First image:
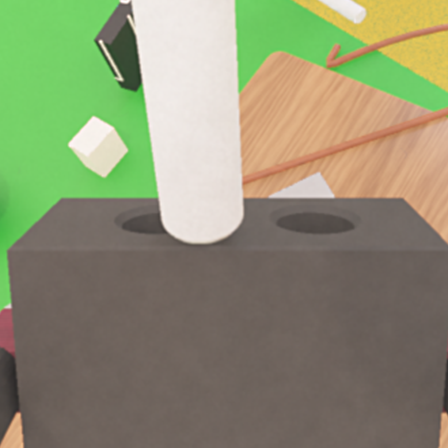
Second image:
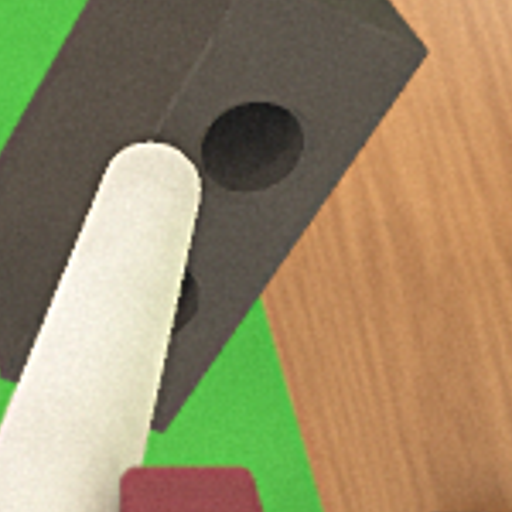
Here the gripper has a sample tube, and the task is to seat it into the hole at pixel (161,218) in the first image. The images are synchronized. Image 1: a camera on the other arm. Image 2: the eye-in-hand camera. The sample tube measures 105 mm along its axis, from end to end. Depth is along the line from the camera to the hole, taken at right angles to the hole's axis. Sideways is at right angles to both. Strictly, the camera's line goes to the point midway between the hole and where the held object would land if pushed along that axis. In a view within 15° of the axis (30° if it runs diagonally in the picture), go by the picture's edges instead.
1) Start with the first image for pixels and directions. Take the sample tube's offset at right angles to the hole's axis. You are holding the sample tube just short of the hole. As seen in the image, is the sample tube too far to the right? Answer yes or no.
Yes
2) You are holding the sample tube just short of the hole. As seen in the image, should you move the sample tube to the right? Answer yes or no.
No
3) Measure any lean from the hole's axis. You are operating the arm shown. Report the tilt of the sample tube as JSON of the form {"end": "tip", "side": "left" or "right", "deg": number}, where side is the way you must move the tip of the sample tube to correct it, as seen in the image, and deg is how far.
{"end": "tip", "side": "left", "deg": 4}
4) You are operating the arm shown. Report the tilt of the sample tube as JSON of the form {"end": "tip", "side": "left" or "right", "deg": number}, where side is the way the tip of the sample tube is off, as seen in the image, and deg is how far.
{"end": "tip", "side": "right", "deg": 4}
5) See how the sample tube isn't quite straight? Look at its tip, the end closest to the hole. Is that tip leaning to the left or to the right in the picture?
Right
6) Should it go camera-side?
No.
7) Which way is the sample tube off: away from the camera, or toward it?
toward
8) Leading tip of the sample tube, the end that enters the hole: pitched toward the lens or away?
Away
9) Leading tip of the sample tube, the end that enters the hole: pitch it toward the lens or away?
Toward the lens
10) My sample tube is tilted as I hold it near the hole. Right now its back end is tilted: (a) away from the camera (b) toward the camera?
b
